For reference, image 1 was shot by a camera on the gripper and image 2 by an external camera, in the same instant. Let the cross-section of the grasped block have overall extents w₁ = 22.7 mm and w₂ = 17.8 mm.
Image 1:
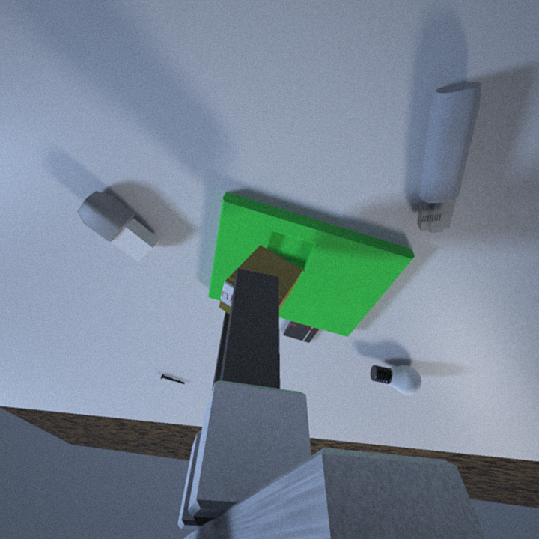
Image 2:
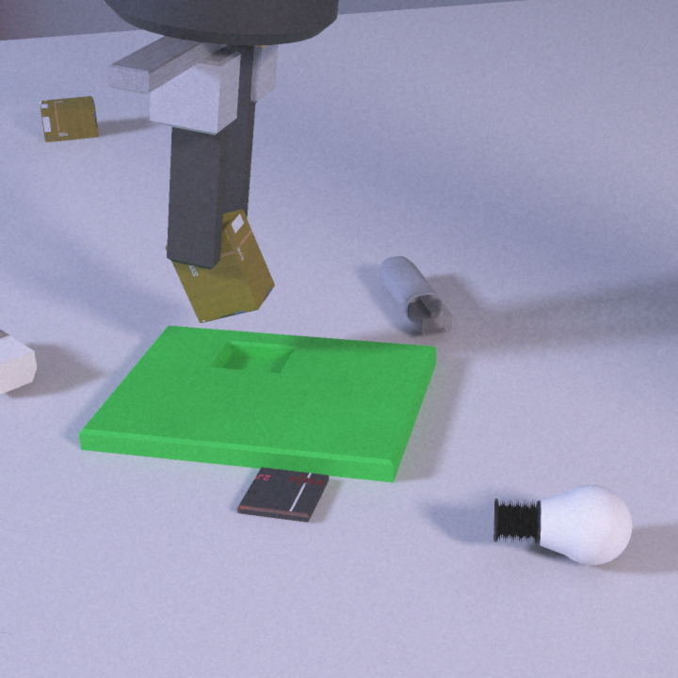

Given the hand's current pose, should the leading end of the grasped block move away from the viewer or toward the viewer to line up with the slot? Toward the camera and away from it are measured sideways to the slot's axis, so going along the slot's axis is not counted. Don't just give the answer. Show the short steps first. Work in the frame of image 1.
Image 1: leading end at (276, 269), slot at (289, 252)
Image 2: leading end at (238, 305), slot at (254, 356)
Let g be the gap along the axis, d the offset away from image 1's camera, and s the offset to the right in image 1
s ≈ -4.7 mm
In image 1 it looks 9.0 mm out along the axis: 0.62 g + 0.78 d + 0.02 s = 9.0
In image 2 it looks 17.7 mm out along the axis: 0.89 g - 0.45 d - 0.08 s = 17.7
Solving: g = 18.1 mm, d = -2.7 mm
Answer: away
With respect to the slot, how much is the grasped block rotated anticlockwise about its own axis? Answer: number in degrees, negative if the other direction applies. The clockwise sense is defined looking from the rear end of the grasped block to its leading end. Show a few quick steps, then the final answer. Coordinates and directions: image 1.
Across its leading end, its midline runs from (257, 257) to (296, 280)
Matched to the slot, that would run from (257, 258) to (296, 280)
So it's rolled about 2° clockwise
Answer: -2
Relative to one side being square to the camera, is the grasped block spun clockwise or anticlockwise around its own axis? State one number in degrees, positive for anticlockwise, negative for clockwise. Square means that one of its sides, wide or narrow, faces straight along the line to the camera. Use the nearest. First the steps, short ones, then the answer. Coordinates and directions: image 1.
Across its leading end, its midline runs from (257, 257) to (296, 280)
Square to the camera, that would run from (258, 255) to (294, 283)
So it's rolled about 11° anticlockwise
Answer: +11
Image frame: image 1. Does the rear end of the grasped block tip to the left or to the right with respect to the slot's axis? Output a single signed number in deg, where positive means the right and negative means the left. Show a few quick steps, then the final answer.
Leading end at (276, 269)
10 mm back along its center line: (266, 281)
If it were straight, that would be at (273, 283)
The difference has a component of 7.1 px to the left
At about 2.22 px/mm, that's 7.1 / 2.22 = 3.2 mm
Its rear end leans asin(3.2 / 10) = 19° that way, so its leading end points to the right
Answer: -19
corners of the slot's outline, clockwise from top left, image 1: (272, 232), (316, 245), (304, 270), (264, 258)
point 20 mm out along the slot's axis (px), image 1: (285, 277)
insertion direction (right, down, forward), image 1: [0.15, -0.66, 0.73]
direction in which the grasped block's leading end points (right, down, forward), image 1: [0.46, -0.56, 0.69]
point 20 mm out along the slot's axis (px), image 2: (250, 303)
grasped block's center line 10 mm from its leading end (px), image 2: (226, 279)
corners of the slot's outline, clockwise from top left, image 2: (230, 341), (294, 347), (279, 371), (213, 366)
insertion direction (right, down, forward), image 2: [0.03, 0.89, 0.45]
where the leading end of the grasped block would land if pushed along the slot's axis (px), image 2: (241, 352)
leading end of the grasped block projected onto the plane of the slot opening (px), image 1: (280, 246)
